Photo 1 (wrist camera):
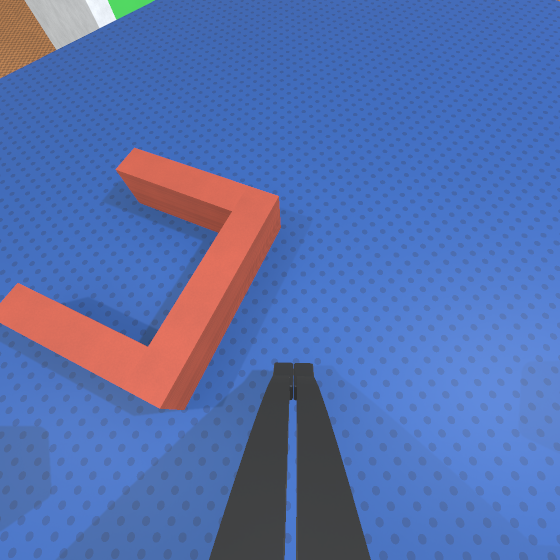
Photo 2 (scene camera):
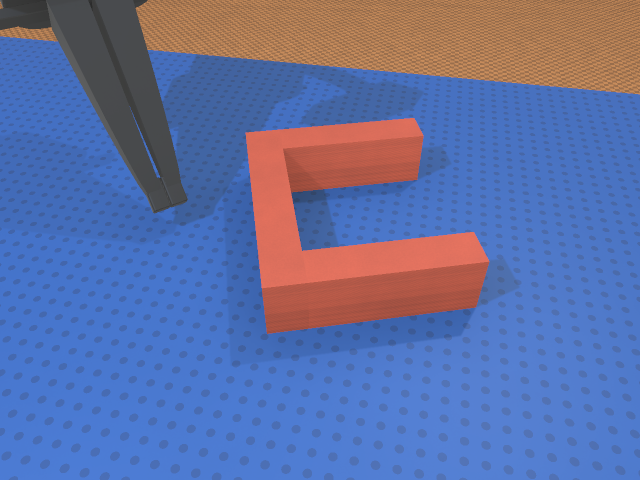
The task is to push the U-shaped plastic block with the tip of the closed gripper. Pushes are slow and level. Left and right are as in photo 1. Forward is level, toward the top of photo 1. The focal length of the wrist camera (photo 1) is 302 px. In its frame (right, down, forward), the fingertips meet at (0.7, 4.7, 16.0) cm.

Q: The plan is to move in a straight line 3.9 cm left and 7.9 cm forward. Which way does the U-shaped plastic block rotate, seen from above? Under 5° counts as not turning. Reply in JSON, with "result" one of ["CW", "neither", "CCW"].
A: {"result": "CCW"}

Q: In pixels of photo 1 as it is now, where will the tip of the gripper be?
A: (229, 242)

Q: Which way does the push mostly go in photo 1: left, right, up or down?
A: up

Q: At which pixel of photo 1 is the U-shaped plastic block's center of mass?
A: (173, 272)
